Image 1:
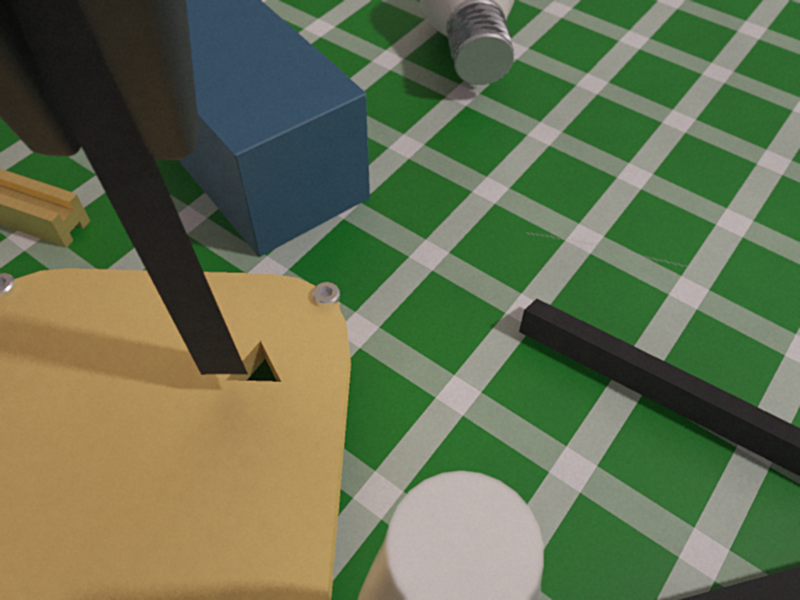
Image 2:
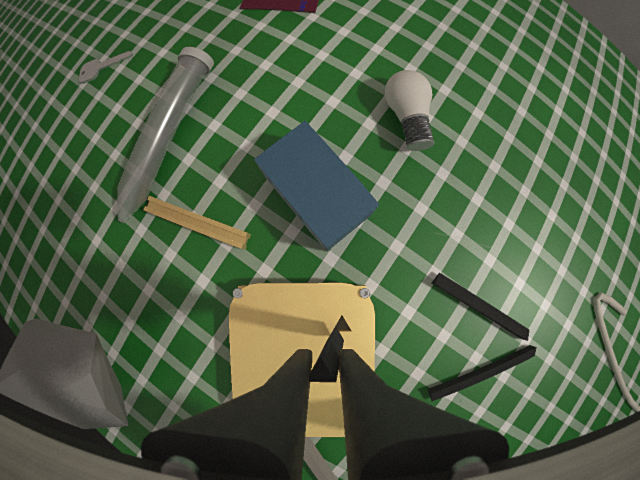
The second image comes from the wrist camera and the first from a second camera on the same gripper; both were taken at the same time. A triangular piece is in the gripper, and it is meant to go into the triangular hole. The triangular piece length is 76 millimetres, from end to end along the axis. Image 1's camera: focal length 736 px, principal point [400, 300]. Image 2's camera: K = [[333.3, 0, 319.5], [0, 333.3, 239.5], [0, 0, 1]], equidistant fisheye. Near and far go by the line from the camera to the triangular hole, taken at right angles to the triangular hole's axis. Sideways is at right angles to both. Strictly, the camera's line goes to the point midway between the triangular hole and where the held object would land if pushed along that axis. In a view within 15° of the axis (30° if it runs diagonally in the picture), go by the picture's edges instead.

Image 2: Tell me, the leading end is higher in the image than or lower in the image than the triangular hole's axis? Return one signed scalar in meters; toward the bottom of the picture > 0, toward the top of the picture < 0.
0.004
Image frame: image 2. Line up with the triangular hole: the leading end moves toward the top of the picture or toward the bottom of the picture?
Up
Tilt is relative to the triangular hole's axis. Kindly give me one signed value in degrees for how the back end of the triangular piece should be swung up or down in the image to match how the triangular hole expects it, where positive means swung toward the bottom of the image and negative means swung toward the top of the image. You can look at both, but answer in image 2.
+2°
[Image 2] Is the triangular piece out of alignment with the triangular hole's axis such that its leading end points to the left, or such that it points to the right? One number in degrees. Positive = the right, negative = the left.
5
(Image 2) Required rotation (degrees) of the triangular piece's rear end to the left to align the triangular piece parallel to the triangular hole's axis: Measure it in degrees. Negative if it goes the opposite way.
-5
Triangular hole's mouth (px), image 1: [255, 367]
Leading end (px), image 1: [227, 362]
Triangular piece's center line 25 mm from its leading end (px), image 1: [184, 271]
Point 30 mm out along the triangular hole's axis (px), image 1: [226, 268]
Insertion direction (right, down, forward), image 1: [0.00, 0.59, 0.81]
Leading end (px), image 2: [335, 335]
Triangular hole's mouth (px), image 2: [342, 325]
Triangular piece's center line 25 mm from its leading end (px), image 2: [332, 343]
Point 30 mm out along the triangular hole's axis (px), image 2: [345, 336]
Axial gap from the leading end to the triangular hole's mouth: 0.007 m
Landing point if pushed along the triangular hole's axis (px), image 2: [335, 332]
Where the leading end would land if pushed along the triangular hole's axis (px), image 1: [234, 382]
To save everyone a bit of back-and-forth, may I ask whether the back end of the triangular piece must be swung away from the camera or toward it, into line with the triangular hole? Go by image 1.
Toward
